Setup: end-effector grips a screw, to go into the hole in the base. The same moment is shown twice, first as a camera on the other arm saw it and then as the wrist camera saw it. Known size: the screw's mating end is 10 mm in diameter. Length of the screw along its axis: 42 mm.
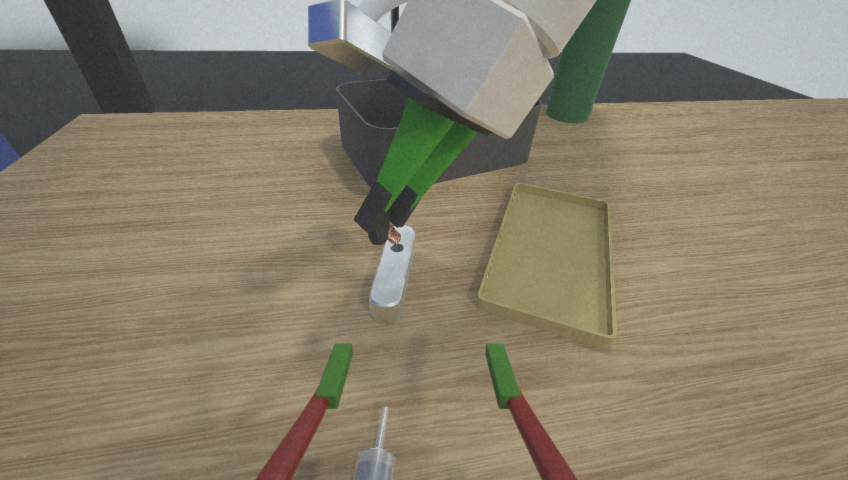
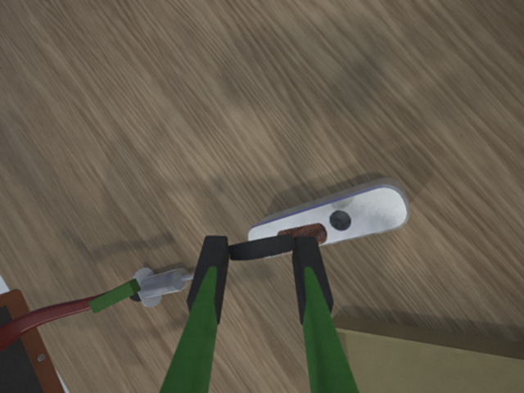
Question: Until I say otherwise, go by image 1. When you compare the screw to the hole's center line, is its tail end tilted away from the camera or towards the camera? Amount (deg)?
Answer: Towards, 28°
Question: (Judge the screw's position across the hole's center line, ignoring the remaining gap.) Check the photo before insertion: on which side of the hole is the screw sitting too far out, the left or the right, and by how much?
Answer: The left, 1.5 mm
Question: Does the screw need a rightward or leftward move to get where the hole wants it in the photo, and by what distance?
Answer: Rightward, 1.5 mm
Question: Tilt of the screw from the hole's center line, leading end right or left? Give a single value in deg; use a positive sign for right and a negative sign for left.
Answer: +20
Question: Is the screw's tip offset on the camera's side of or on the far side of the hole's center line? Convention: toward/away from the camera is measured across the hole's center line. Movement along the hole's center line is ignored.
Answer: Camera's side
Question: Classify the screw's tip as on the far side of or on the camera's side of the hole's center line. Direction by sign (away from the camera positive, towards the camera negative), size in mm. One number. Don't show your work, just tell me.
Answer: -5.9
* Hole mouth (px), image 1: [397, 247]
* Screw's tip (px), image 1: [395, 238]
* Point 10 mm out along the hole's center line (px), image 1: [397, 237]
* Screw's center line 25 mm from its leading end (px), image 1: [382, 225]
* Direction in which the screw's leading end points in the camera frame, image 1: [0.27, 0.35, 0.90]
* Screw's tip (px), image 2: [320, 233]
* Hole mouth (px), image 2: [339, 220]
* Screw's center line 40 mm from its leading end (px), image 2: [240, 251]
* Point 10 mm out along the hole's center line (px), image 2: [335, 227]
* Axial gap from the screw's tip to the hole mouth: 14.5 mm
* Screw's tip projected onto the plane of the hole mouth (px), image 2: [327, 222]
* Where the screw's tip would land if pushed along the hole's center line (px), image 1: [395, 252]
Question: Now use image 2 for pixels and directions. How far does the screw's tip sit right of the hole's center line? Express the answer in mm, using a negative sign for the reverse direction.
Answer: -5.7
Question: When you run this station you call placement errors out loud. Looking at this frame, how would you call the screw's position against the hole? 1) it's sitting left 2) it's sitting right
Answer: 1
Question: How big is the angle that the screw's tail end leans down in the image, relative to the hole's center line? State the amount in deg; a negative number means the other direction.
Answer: -1
